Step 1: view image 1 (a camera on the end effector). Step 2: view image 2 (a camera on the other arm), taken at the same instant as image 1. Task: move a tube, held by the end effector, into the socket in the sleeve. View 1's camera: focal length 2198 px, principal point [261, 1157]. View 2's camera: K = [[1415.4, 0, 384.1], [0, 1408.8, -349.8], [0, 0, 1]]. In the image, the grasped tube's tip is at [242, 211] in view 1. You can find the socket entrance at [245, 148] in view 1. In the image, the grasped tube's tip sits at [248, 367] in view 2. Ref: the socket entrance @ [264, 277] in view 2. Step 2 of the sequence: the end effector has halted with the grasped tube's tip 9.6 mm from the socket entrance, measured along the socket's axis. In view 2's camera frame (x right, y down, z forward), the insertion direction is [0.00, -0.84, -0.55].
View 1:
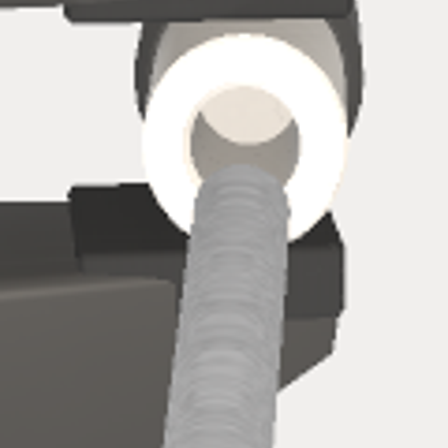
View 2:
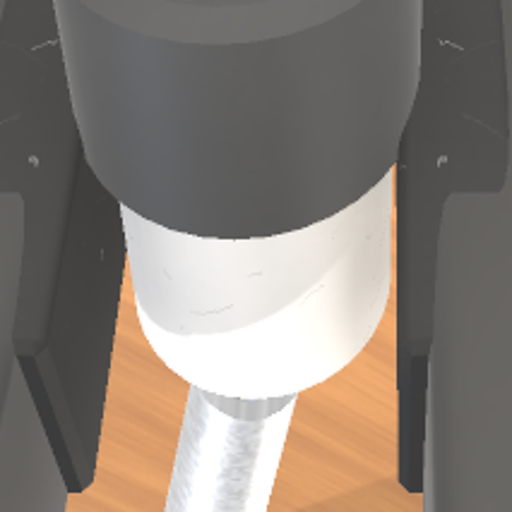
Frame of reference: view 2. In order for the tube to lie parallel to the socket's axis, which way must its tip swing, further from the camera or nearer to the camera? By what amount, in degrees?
0°
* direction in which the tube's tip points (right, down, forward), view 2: [0.19, -0.84, -0.51]
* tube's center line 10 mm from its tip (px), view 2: [228, 454]
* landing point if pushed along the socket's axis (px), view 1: [244, 168]
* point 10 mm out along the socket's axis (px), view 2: [271, 370]
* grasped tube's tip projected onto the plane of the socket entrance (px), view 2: [240, 278]
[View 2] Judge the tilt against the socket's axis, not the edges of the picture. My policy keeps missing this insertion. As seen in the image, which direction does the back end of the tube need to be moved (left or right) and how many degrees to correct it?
Right, 11 degrees
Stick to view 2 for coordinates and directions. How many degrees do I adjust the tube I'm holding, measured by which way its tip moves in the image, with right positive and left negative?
-11°
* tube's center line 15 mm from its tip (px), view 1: [230, 329]
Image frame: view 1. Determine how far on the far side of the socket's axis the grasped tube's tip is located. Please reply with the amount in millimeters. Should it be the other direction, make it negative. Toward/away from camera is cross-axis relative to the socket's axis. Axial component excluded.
1
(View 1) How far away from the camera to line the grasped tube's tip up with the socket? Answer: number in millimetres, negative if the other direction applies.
-1
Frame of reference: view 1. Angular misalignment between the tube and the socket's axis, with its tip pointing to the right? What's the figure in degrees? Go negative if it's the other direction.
1
